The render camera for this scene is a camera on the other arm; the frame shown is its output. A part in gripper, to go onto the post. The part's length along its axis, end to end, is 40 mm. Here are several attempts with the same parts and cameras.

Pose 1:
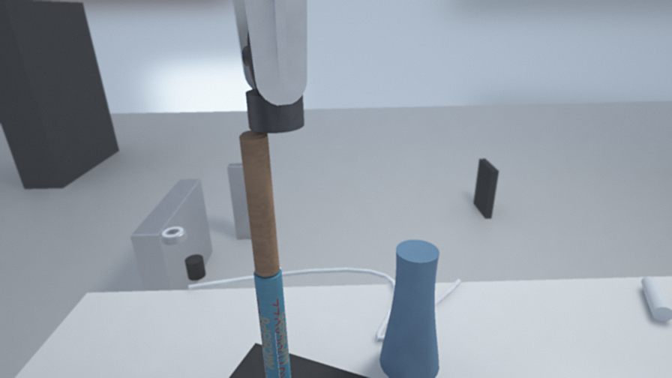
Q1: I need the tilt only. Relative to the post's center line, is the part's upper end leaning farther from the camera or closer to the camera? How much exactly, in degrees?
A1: 0 deg

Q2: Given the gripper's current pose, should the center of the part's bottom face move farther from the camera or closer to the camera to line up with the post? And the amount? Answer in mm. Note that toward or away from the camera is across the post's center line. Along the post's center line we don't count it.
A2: Closer, 2 mm
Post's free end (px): (253, 132)
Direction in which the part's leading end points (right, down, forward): [0.02, 0.92, 0.40]
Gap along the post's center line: 2 mm

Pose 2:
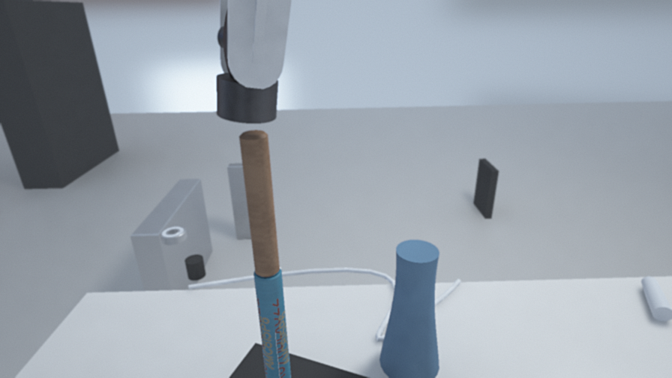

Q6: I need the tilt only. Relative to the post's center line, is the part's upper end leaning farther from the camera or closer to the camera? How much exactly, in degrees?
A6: Closer, 2 deg

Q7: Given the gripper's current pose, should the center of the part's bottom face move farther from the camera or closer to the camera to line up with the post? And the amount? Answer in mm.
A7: Farther, 4 mm
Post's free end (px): (253, 132)
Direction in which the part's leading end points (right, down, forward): [-0.12, 0.91, 0.41]
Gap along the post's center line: 8 mm

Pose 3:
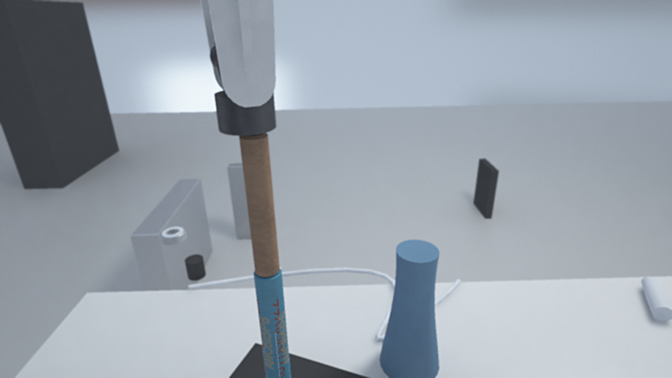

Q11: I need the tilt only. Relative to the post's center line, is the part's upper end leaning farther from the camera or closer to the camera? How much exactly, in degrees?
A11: 0 deg

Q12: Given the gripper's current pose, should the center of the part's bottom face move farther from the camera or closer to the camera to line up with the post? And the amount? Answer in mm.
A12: 0 mm
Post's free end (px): (253, 132)
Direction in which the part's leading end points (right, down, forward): [0.02, 0.92, 0.40]
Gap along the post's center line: 2 mm

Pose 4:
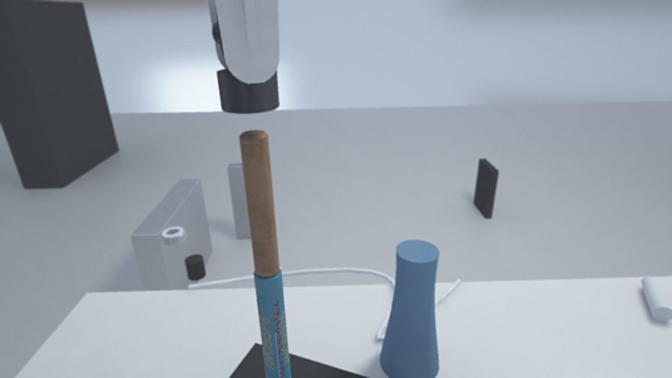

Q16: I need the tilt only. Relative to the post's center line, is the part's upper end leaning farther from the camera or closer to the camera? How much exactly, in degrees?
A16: 0 deg

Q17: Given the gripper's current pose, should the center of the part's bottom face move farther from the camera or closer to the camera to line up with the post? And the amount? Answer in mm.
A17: 0 mm
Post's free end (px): (253, 132)
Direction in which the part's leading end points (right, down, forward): [0.02, 0.91, 0.41]
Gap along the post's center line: 10 mm

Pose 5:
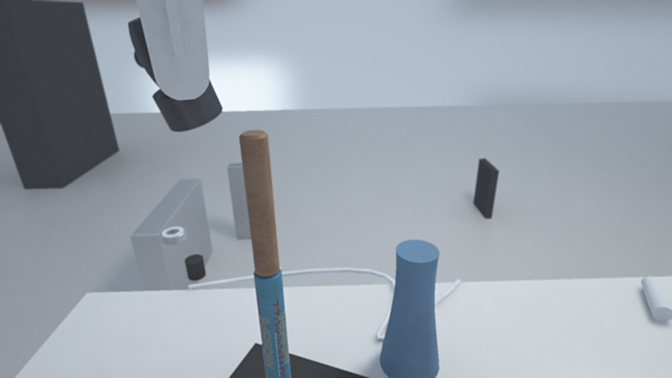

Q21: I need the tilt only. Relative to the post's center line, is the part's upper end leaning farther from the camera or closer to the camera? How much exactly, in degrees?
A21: Closer, 7 deg

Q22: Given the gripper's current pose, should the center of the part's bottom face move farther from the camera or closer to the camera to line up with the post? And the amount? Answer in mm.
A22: Closer, 11 mm
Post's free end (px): (253, 132)
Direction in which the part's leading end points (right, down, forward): [0.26, 0.79, 0.56]
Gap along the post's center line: 5 mm

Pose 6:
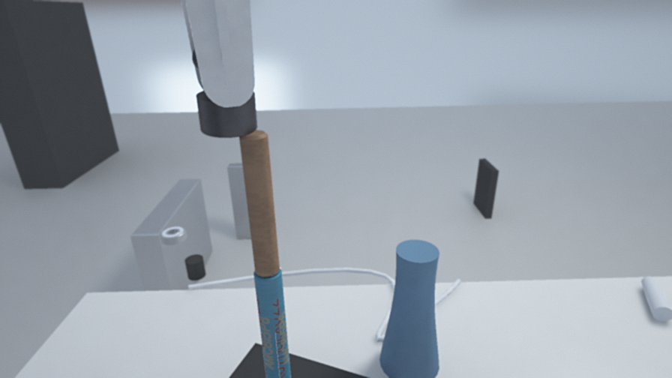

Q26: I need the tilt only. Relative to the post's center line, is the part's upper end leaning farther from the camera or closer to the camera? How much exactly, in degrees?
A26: Closer, 5 deg

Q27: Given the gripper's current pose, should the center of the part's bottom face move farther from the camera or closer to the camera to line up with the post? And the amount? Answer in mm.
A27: Closer, 6 mm
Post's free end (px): (253, 132)
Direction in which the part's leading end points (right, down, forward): [-0.03, 0.88, 0.47]
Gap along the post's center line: 1 mm

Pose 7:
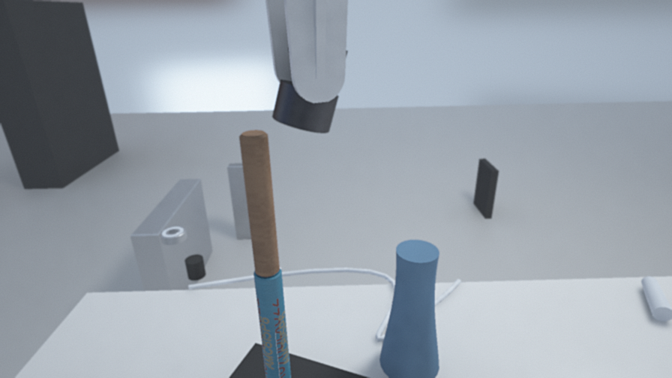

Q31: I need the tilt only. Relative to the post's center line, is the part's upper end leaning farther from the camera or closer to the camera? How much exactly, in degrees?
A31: Farther, 3 deg

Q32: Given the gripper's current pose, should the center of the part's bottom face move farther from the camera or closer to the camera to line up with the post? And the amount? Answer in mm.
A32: Farther, 9 mm
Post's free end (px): (253, 132)
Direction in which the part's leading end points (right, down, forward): [-0.26, 0.92, 0.30]
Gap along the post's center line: 5 mm
